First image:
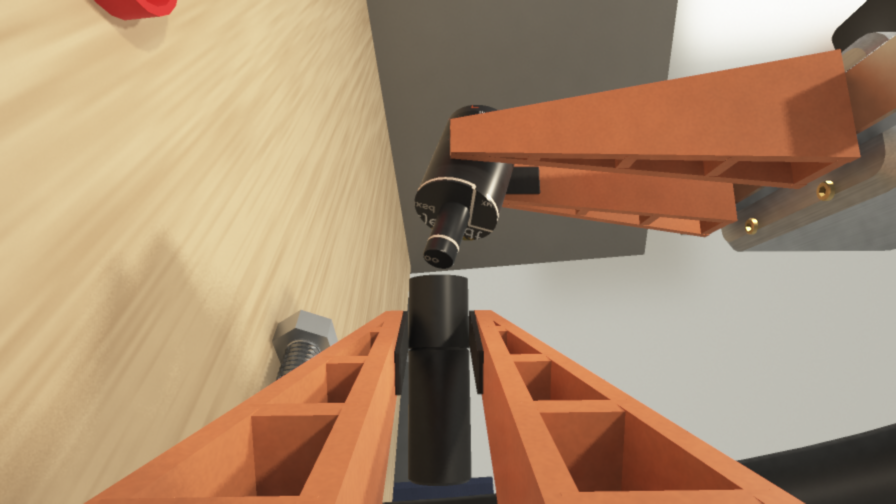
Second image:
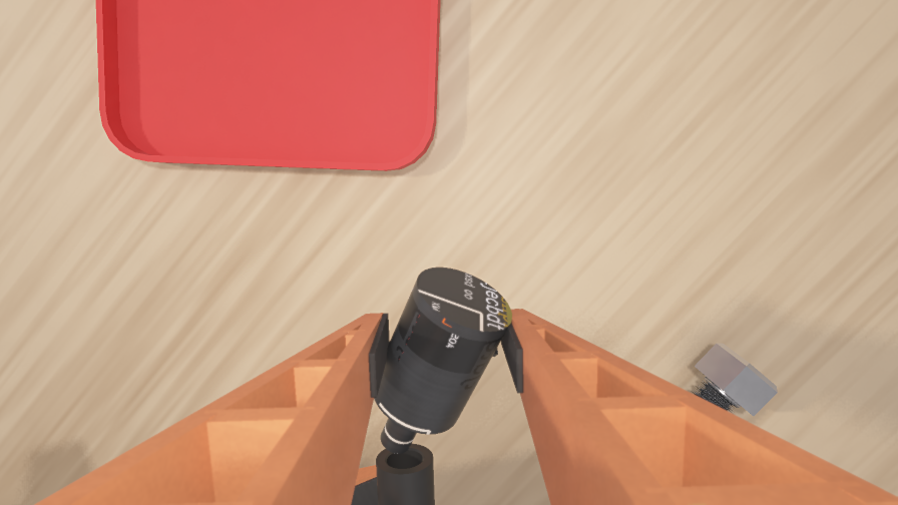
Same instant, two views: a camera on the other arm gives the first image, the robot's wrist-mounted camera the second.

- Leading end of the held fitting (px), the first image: (438, 259)
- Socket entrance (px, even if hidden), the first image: (438, 279)
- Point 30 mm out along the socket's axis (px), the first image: (437, 167)
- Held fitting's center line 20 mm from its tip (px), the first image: (459, 201)
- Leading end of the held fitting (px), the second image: (394, 441)
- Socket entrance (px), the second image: (404, 458)
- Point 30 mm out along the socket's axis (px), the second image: (399, 347)
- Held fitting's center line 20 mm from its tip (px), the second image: (422, 385)
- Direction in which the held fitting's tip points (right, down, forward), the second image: [-0.37, 0.82, 0.43]
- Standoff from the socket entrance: 5 mm
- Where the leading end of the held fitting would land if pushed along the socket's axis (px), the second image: (395, 458)
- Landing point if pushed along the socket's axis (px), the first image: (438, 278)

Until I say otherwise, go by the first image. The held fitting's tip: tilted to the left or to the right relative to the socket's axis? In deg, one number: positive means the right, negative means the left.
-17

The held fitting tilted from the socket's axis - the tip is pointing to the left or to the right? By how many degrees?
Left, 17°

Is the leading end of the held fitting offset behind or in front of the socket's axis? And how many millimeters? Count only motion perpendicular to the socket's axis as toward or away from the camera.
In front, 2 mm

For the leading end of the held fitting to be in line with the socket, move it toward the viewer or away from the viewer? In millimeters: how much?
Away, 2 mm

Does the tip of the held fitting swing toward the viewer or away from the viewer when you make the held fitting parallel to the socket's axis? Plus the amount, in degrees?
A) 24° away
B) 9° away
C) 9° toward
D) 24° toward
A

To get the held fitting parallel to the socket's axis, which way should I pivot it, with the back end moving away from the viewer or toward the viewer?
Toward
